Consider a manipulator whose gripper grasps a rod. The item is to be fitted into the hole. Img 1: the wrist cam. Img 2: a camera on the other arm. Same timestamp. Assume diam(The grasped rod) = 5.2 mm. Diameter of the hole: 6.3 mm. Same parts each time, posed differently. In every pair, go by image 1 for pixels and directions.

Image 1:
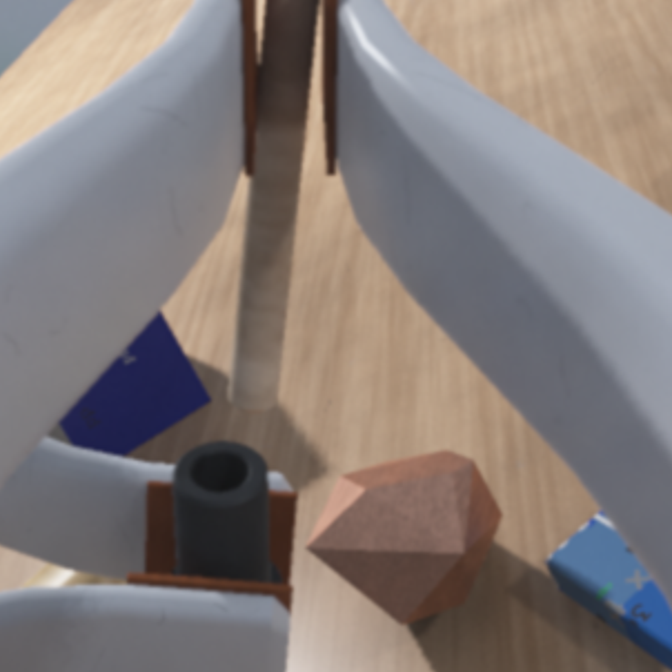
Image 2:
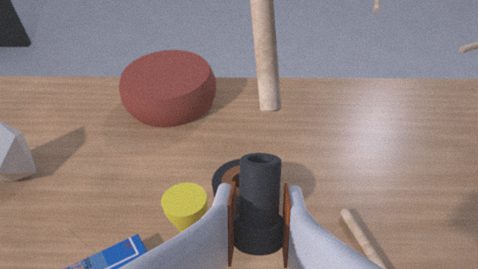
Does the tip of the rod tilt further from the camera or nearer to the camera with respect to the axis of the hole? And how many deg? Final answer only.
Nearer, 7°
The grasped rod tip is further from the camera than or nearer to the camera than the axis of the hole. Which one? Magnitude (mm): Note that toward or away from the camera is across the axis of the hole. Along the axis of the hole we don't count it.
Nearer, 2.6 mm
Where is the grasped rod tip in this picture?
(252, 402)

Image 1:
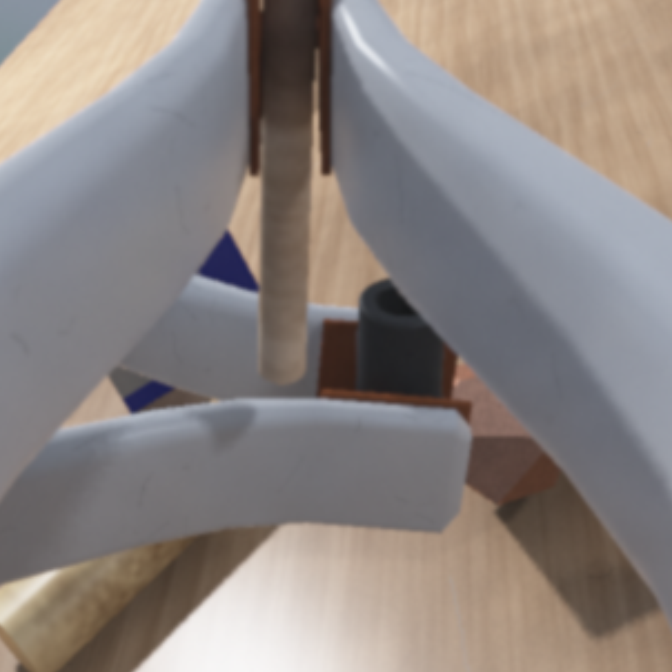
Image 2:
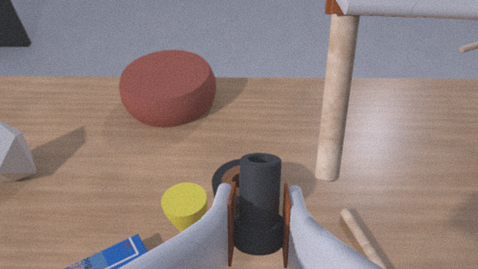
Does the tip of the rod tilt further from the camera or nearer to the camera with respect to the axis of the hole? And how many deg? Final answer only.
Further, 1°
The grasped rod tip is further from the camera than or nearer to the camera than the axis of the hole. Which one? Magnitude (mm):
Nearer, 14.6 mm
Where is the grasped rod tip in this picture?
(281, 372)

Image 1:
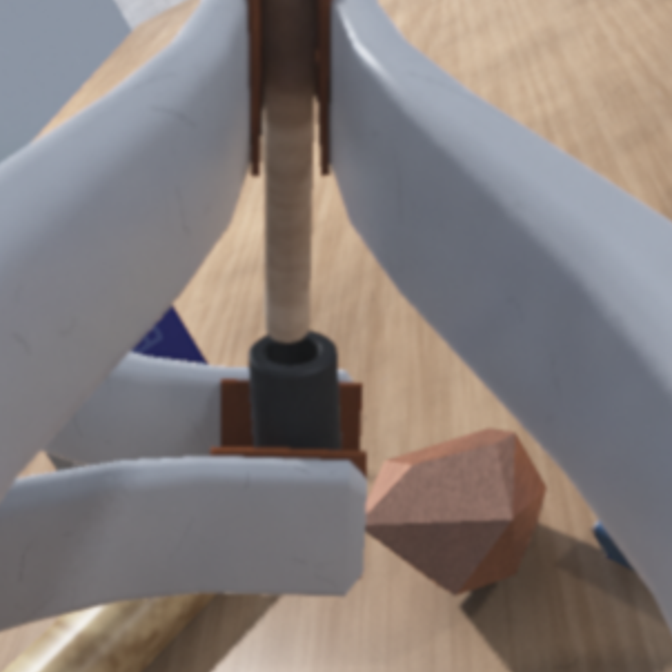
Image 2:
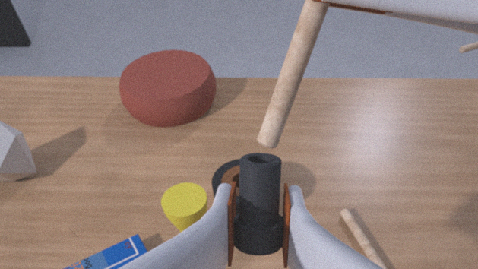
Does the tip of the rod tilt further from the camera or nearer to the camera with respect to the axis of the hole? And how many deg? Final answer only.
Further, 18°
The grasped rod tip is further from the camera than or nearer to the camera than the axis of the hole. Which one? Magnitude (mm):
Nearer, 1.3 mm
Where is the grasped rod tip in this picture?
(287, 328)
